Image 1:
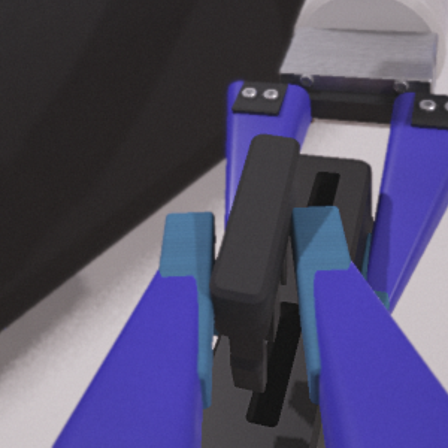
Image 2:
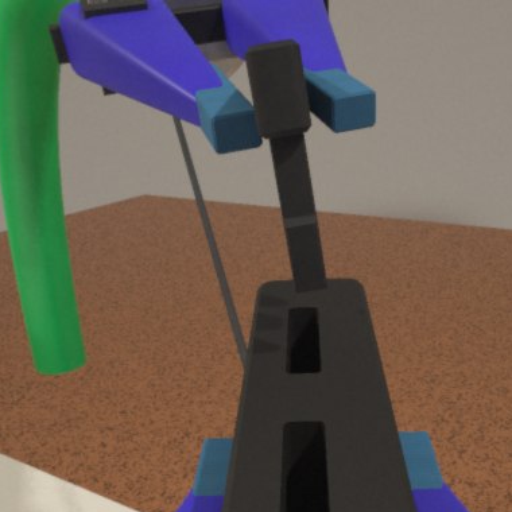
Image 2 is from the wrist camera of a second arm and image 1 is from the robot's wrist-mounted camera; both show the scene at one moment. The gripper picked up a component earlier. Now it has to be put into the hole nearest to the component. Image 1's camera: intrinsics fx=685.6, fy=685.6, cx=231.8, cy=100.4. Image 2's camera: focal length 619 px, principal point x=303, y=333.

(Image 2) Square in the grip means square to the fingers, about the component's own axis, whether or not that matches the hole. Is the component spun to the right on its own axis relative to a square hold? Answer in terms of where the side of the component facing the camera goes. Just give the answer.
no

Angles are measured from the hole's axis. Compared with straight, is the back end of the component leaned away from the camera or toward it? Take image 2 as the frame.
Away from the camera

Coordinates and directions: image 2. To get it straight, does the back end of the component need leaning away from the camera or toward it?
Toward the camera

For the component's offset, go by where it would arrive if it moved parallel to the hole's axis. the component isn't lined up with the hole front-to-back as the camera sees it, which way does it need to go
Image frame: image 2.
forward, toward the camera

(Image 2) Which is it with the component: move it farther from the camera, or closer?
Move it closer to the camera, 1.7 mm.

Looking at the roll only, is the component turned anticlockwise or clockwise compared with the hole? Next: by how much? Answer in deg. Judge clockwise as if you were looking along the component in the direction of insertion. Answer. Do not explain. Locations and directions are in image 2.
anticlockwise, 2°

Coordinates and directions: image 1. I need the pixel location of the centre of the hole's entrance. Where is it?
x=278, y=359

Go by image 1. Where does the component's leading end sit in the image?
x=262, y=326

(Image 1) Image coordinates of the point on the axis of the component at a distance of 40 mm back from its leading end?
x=258, y=216

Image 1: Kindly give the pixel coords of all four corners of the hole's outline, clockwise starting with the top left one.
x=279, y=300, x=307, y=305, x=276, y=428, x=244, y=421

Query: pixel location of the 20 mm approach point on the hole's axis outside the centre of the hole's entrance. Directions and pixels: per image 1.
x=269, y=303

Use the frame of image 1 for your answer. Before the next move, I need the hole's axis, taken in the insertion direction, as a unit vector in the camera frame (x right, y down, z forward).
[0.13, 0.80, 0.58]

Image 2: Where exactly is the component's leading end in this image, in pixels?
x=308, y=273

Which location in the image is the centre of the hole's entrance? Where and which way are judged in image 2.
x=303, y=337

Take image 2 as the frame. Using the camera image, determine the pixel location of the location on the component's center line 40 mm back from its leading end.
x=274, y=69

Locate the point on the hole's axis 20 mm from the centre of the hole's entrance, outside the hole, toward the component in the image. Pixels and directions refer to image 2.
x=299, y=249

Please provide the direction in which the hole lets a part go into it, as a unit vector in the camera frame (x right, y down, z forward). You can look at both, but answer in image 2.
[0.04, 0.89, 0.45]

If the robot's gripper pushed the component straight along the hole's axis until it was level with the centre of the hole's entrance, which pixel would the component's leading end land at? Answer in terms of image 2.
x=310, y=333

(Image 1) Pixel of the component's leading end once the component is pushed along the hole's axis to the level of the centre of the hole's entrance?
x=269, y=364

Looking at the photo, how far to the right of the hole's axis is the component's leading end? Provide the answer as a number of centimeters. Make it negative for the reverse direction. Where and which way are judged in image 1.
-0.22
